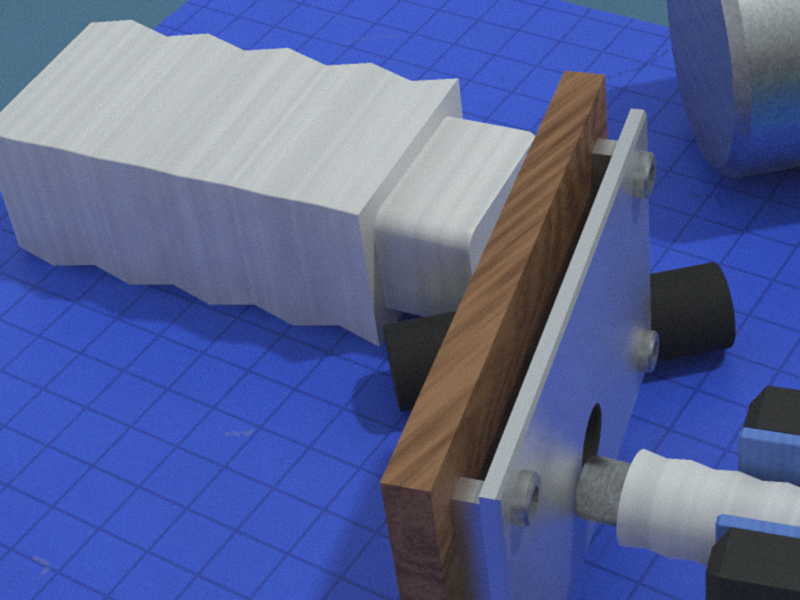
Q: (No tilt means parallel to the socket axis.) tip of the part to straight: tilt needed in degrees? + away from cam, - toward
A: -5°

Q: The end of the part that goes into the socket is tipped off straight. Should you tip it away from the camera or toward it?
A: toward

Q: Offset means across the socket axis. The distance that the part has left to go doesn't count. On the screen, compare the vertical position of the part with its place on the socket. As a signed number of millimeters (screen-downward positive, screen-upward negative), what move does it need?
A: -5.2 mm

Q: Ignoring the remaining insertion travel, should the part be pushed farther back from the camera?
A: Yes.

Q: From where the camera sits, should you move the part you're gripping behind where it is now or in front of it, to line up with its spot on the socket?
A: Behind

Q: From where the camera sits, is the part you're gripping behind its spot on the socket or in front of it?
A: In front

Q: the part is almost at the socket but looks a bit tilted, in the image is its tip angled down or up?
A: its tip is angled up.

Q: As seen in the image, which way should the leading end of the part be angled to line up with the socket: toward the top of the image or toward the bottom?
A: bottom

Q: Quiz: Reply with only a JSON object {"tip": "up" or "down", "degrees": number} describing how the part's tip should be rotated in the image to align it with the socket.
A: {"tip": "down", "degrees": 4}
